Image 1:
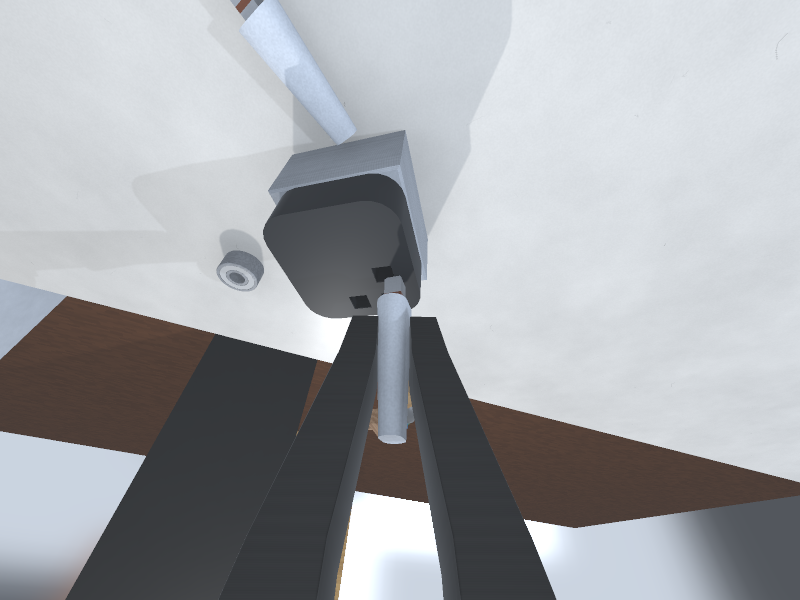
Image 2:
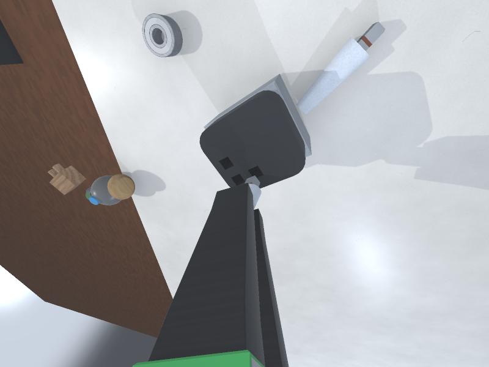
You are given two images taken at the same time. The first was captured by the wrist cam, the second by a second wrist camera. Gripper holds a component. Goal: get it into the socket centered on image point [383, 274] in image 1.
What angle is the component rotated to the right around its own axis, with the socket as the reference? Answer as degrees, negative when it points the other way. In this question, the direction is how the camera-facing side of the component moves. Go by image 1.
-2

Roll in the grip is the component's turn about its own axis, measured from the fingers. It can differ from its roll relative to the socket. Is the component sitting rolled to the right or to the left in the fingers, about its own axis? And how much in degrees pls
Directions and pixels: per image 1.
17 deg left

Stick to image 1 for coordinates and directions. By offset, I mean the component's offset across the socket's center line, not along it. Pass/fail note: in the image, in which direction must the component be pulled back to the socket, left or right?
Left

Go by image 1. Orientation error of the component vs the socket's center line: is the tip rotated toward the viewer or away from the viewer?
Toward

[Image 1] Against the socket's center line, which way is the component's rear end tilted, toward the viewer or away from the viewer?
Away

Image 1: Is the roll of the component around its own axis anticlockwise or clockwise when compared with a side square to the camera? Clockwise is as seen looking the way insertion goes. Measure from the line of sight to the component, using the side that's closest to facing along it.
Anticlockwise

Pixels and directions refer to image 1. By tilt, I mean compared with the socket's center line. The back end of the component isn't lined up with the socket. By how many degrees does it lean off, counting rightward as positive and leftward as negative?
+4°

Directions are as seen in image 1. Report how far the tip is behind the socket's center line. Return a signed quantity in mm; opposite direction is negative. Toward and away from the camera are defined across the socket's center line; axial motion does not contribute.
2.0

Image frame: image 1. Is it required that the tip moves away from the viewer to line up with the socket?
No
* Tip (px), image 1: [395, 280]
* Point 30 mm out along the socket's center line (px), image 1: [373, 337]
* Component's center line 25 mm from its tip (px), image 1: [394, 336]
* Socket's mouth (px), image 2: [255, 172]
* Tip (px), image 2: [254, 179]
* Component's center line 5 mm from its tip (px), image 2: [251, 184]
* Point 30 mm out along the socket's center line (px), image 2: [245, 202]
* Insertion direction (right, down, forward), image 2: [0.23, -0.56, 0.80]
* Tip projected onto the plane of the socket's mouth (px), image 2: [254, 179]
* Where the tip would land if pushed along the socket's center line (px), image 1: [395, 279]

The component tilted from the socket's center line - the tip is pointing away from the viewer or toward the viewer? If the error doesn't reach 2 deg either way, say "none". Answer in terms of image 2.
Toward

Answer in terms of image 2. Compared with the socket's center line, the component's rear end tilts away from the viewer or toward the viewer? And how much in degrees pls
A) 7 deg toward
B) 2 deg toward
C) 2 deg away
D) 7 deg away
D

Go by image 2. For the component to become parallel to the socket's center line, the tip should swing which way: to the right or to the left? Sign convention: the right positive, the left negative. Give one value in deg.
-3
